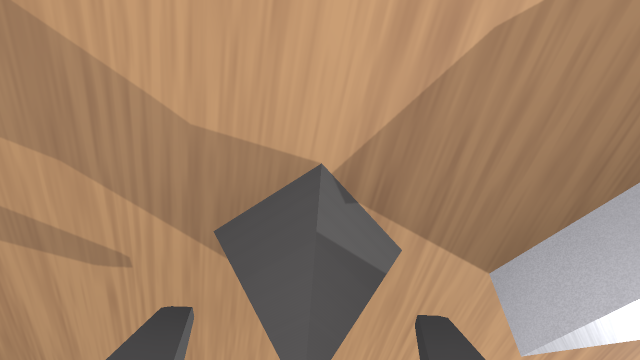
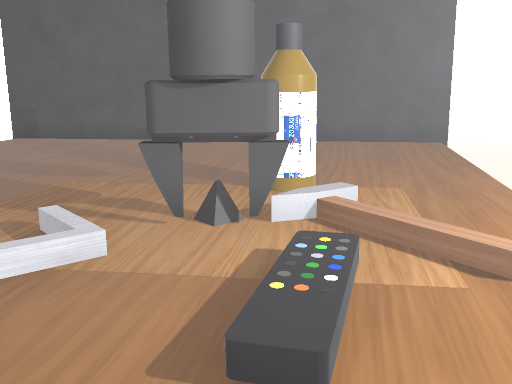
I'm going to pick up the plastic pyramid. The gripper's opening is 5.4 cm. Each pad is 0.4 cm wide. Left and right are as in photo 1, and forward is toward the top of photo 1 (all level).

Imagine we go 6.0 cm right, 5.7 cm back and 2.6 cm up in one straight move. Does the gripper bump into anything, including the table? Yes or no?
No
